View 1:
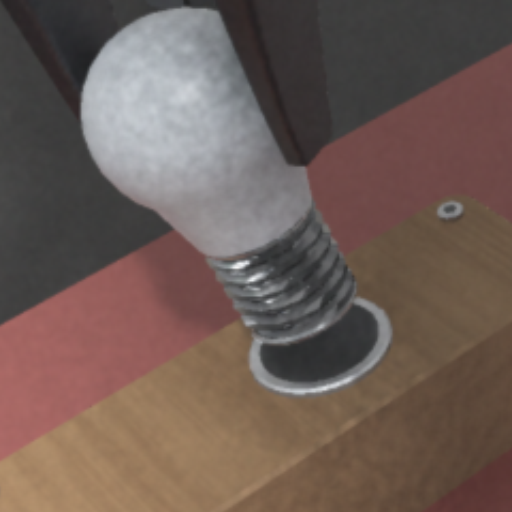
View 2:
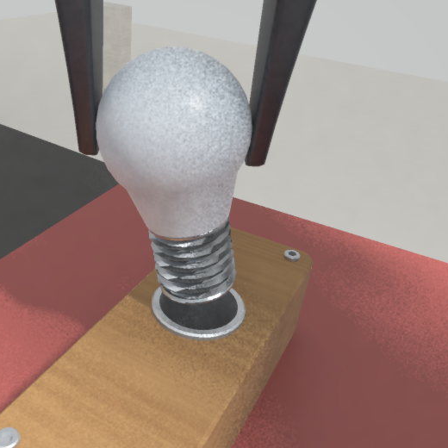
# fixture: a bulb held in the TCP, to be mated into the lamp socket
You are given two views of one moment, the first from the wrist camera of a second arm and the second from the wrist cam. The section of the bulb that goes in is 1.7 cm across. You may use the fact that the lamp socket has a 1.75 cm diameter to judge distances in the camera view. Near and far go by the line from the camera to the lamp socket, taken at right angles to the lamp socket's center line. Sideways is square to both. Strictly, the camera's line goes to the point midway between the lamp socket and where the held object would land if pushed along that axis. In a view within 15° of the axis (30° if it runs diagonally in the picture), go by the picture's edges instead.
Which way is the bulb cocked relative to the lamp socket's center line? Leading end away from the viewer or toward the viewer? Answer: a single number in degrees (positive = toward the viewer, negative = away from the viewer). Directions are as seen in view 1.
8
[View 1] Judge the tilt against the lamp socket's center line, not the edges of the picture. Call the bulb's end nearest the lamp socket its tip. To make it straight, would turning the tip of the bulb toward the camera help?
No
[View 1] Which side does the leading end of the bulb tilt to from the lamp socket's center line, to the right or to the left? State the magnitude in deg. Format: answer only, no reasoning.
9 degrees right
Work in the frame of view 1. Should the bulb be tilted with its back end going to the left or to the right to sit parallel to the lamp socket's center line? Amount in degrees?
9 degrees right
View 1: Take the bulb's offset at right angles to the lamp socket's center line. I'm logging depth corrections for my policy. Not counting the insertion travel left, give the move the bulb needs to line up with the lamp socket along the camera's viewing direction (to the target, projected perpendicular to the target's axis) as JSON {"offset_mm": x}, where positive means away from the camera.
{"offset_mm": -1}
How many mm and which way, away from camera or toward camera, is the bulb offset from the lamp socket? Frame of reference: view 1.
1 mm away from the camera.
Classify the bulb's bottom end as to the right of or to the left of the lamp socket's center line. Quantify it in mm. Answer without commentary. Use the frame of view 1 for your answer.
0 mm
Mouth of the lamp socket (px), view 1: (319, 340)
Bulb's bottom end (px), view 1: (306, 310)
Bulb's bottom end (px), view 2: (197, 281)
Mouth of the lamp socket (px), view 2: (198, 302)
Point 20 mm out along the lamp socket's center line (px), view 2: (207, 226)
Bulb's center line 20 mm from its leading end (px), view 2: (184, 201)
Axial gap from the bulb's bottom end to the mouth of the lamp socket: 6 mm
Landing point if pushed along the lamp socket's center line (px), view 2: (195, 301)
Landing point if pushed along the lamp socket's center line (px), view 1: (315, 339)
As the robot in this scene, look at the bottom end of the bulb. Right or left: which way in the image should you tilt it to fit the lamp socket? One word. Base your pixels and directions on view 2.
left
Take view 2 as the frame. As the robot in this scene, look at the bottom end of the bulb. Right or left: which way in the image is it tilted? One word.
right
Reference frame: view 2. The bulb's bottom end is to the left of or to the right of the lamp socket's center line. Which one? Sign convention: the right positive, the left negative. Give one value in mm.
-1
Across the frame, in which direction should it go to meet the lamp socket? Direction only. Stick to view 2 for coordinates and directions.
right
